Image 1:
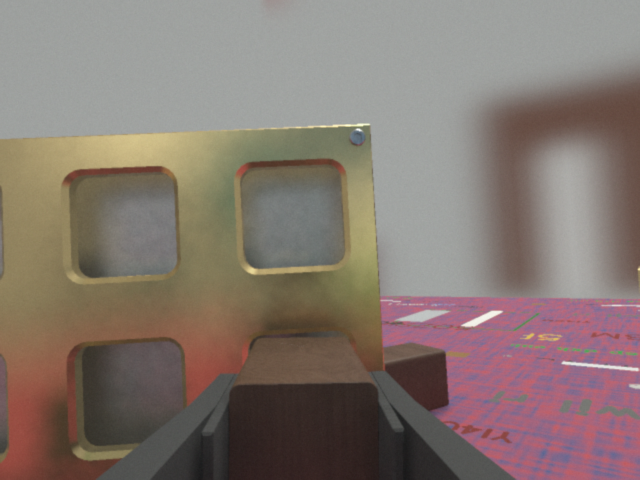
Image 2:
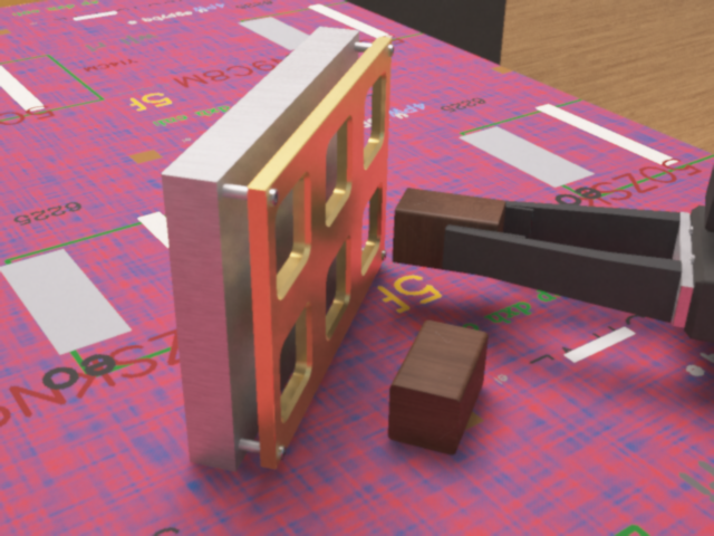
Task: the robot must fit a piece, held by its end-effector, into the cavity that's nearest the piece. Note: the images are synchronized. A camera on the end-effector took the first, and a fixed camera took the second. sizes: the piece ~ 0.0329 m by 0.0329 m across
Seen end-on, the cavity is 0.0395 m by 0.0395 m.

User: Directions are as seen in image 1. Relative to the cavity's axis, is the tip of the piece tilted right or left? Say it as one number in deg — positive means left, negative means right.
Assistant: 0.4
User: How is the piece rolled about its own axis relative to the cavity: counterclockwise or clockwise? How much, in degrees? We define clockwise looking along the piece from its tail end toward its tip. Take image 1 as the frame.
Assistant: Clockwise, 2.9°
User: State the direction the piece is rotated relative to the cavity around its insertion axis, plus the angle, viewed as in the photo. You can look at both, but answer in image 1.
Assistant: clockwise, 2.9°
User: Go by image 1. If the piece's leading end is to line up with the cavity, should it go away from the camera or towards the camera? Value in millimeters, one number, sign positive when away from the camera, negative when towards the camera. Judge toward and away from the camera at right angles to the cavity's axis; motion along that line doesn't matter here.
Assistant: 5
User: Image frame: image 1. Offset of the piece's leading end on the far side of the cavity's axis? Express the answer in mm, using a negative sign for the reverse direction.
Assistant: -5
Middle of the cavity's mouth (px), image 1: (301, 386)
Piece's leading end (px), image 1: (302, 385)
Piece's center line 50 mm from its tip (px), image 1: (304, 448)
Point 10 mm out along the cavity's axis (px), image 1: (301, 394)
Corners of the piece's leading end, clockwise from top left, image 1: (254, 338), (349, 336), (350, 433), (253, 435)
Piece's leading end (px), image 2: (399, 224)
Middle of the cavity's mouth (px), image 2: (372, 228)
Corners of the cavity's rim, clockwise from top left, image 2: (382, 181), (380, 242), (362, 276), (363, 212)
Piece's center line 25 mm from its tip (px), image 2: (444, 230)
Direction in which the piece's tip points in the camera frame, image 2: [-0.96, -0.15, 0.23]
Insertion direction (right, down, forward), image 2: [-0.96, -0.15, 0.23]
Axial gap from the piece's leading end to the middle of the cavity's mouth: 16 mm
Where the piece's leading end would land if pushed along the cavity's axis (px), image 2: (372, 220)
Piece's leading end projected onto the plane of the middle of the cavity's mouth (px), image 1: (301, 373)
